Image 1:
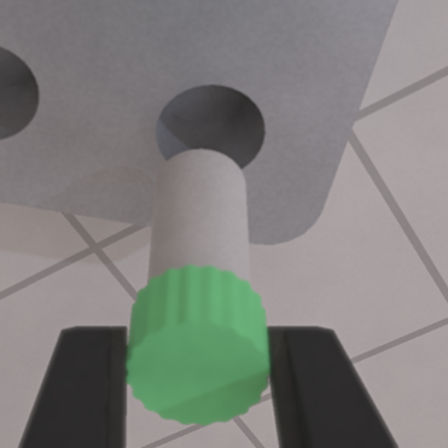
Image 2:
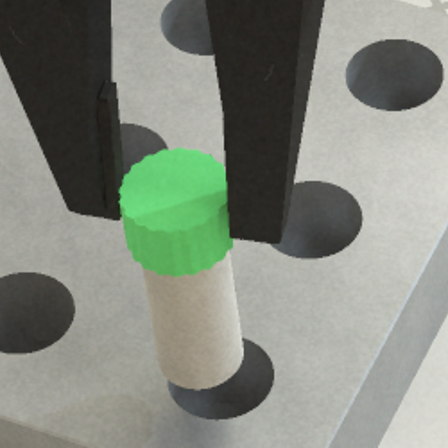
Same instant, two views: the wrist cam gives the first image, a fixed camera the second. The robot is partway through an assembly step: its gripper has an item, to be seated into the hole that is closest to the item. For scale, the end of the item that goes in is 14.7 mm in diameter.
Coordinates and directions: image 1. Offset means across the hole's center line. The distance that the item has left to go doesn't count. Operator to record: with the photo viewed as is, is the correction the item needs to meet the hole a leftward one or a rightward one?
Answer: Rightward

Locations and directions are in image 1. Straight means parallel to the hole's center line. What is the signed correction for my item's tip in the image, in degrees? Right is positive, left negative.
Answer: -3°

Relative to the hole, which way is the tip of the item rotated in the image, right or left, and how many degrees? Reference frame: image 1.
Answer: Right, 3 degrees

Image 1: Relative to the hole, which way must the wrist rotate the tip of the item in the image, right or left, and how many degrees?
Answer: Left, 3 degrees

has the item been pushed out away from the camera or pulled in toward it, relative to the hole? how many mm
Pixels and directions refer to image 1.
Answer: pushed out away from the camera, 4 mm

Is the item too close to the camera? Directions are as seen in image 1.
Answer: No.

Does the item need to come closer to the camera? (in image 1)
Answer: Yes.
